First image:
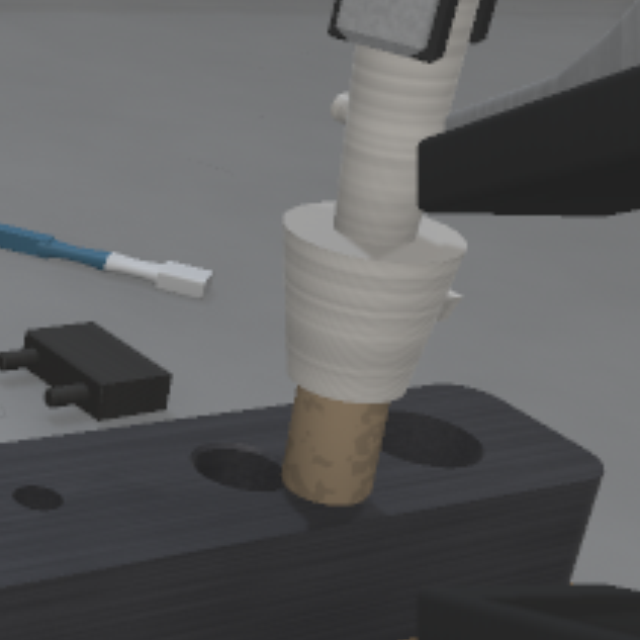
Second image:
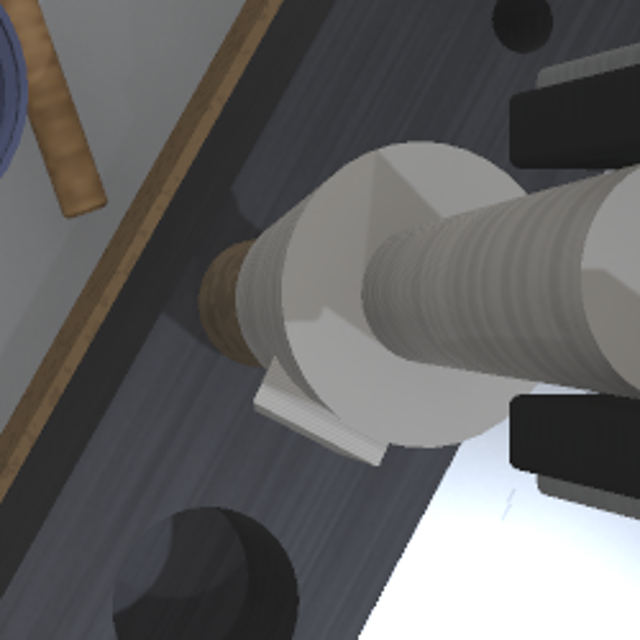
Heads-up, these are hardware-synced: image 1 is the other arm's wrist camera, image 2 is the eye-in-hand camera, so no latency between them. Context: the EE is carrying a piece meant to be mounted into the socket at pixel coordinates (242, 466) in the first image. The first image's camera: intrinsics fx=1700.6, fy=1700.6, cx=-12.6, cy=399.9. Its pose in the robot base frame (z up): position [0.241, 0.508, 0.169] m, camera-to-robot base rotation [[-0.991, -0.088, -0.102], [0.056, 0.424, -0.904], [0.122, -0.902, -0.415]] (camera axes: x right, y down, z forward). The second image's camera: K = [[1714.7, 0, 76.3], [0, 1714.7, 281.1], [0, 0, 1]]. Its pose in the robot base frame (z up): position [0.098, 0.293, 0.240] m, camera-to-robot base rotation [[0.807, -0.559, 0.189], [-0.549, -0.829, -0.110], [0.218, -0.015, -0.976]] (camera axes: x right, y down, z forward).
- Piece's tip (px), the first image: [325, 484]
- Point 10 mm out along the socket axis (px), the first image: [253, 414]
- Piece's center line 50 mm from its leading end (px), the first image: [379, 203]
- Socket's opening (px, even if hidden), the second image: [368, 305]
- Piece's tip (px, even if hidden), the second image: [257, 303]
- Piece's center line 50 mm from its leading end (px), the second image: [447, 293]
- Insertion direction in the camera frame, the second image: [-0.22, 0.02, 0.98]
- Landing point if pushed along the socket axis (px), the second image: [251, 303]
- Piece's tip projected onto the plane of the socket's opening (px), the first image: [323, 495]

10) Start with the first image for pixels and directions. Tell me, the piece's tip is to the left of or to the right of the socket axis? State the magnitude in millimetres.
Right, 14 mm

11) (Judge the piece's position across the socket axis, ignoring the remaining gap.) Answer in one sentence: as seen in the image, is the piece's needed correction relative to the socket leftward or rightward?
Its needed correction is leftward.

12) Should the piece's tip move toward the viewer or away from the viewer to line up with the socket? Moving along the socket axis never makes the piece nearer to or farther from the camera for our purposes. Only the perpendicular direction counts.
Away

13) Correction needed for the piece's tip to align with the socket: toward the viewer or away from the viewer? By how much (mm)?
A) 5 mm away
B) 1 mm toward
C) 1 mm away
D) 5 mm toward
A

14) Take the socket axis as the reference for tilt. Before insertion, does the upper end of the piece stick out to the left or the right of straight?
left

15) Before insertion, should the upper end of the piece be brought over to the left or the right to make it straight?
right

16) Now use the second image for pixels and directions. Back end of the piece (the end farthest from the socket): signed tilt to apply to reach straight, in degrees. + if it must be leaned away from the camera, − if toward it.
-2°

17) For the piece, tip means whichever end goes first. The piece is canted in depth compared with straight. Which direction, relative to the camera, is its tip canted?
Toward the camera
